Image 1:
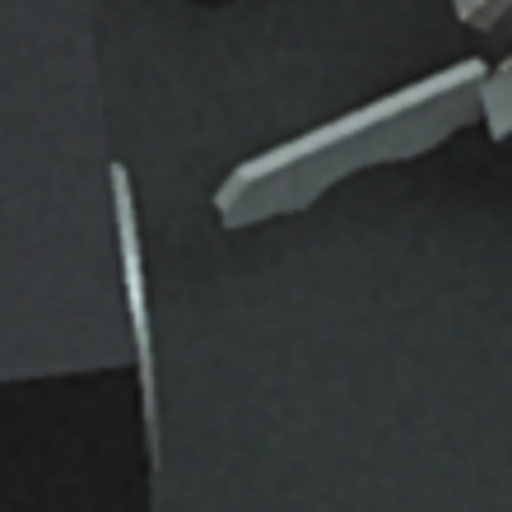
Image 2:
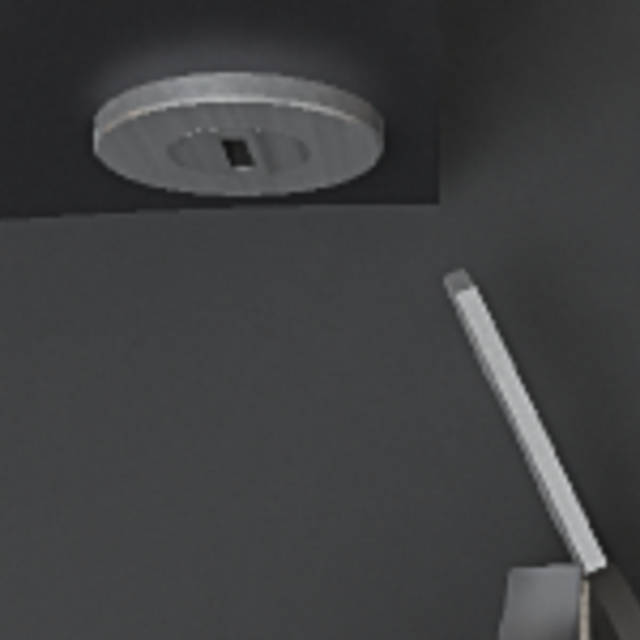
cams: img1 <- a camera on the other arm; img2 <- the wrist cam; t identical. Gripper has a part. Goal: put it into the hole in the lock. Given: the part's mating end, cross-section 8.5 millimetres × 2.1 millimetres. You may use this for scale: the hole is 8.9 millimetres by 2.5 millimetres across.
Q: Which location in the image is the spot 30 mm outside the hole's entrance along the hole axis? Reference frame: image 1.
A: (454, 281)

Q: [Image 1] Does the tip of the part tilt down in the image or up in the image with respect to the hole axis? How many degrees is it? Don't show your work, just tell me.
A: Down, 19°

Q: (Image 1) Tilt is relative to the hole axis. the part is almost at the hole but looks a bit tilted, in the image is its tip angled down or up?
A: its tip is angled down.

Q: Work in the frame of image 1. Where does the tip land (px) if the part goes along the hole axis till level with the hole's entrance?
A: (118, 226)

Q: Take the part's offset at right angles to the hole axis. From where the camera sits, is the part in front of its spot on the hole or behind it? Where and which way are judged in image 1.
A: behind

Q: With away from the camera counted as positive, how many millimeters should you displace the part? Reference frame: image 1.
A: -22.0 mm

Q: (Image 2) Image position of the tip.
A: (453, 275)

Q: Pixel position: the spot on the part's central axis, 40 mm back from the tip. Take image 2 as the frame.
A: (617, 622)

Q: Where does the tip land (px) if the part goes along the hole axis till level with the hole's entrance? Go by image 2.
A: (454, 180)

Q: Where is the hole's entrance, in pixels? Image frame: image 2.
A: (238, 152)

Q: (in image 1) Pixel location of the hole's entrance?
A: (138, 317)

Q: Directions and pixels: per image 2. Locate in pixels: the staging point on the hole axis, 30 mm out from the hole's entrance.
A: (229, 449)

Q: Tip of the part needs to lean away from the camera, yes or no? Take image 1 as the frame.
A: Yes

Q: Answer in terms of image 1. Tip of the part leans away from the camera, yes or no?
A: No

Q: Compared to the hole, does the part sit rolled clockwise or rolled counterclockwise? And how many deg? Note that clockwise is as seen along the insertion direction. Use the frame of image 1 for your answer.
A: 0°

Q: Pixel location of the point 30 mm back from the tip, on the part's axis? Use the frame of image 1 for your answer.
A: (448, 105)

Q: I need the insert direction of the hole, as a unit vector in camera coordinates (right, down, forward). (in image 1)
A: [-0.98, 0.14, -0.17]

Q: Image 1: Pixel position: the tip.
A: (218, 215)

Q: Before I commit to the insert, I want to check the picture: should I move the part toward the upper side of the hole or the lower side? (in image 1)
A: Move it toward the lower side in the picture.

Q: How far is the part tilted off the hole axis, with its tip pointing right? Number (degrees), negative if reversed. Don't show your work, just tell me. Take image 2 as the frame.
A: -24

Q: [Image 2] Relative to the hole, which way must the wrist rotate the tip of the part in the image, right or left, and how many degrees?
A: Right, 24 degrees

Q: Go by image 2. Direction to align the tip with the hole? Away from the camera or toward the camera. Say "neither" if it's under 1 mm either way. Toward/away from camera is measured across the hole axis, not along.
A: Toward
